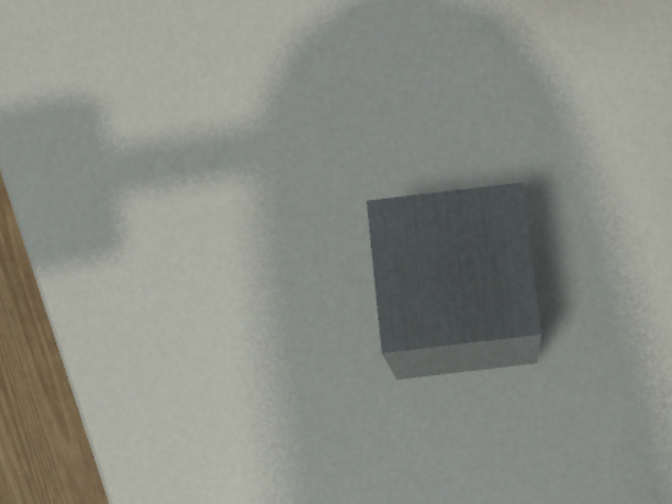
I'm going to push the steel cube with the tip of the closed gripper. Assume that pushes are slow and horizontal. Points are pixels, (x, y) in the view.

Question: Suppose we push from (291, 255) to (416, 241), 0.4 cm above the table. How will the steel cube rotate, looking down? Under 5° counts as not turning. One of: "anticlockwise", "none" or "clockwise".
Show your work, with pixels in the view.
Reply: In the view, it goes mostly right.
The center of mass is at (456, 286). Projected to the push's height, it's at (458, 301).
The push's line passes above the center of mass.
Pushing right, above the center of mass, turns it clockwise.
Answer: clockwise
